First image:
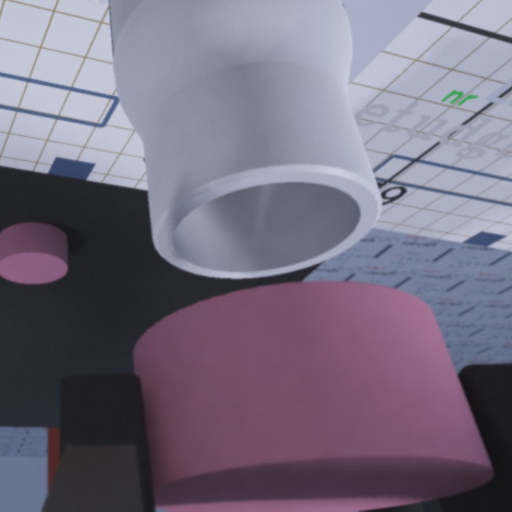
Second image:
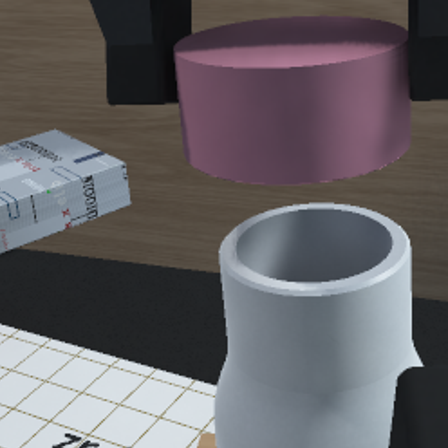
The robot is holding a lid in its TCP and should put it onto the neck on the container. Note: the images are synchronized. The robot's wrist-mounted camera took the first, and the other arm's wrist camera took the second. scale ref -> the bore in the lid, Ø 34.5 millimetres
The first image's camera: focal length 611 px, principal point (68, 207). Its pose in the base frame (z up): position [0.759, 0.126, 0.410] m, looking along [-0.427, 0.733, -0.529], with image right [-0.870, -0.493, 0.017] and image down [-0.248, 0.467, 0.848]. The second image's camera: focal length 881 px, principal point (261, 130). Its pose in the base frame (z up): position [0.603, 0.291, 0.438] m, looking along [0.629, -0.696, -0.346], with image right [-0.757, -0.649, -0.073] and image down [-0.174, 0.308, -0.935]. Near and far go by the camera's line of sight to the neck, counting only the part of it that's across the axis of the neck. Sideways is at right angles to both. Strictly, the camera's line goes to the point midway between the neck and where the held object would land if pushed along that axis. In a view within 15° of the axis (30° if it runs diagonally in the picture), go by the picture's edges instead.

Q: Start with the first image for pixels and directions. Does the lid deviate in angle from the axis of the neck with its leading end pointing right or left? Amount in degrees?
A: left, 1 degree
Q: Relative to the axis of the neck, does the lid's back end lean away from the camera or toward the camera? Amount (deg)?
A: toward, 2 degrees
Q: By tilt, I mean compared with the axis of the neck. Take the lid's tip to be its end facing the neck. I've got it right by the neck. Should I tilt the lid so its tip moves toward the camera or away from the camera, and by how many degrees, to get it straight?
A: Tip toward the camera, 2°
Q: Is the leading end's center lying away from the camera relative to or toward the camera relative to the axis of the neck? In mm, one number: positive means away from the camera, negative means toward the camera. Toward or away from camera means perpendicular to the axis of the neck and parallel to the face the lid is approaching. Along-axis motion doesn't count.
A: -1.9
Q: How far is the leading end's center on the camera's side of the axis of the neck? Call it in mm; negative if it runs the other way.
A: 1.9
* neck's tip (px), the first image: (263, 232)
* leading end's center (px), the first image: (275, 345)
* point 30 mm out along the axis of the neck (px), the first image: (307, 435)
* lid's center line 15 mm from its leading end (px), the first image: (300, 461)
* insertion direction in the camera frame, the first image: [-0.02, -0.85, 0.53]
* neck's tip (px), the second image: (313, 242)
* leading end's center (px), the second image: (296, 143)
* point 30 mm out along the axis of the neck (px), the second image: (304, 82)
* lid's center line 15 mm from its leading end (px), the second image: (291, 59)
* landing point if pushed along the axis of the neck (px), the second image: (302, 239)
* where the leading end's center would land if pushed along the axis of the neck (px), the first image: (251, 228)
